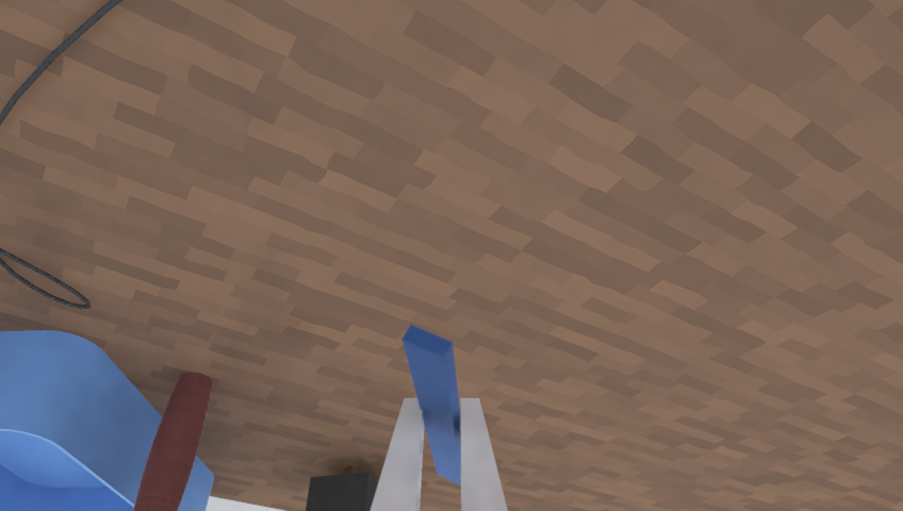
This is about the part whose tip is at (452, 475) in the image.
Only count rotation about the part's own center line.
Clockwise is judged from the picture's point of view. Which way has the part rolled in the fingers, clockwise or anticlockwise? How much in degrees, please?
27 deg clockwise
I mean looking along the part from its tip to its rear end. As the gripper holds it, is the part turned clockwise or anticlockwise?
Anticlockwise
